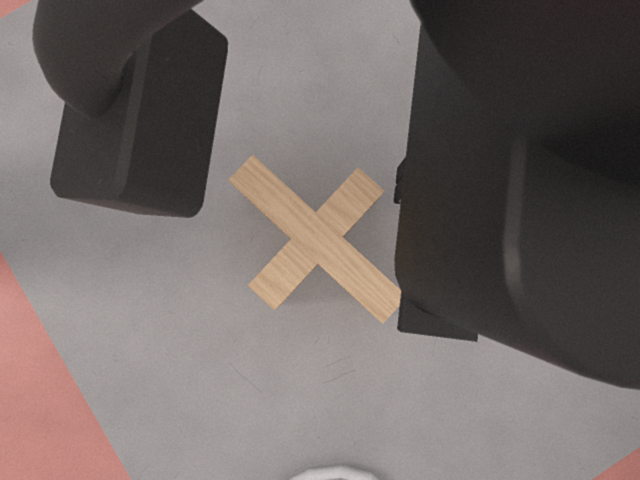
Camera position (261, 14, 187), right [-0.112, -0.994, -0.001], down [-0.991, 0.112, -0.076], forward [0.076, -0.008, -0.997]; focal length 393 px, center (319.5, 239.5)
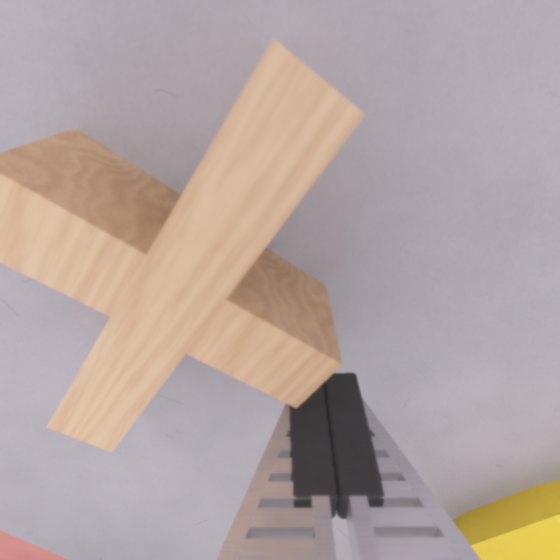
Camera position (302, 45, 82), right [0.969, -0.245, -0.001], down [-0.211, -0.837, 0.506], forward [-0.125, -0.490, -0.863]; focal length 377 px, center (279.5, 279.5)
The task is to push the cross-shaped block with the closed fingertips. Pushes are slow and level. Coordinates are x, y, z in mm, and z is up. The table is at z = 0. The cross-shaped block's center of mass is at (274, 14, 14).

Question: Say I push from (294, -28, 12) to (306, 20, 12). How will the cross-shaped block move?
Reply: It slides, and turns counterclockwise by about 45° (seen from above).
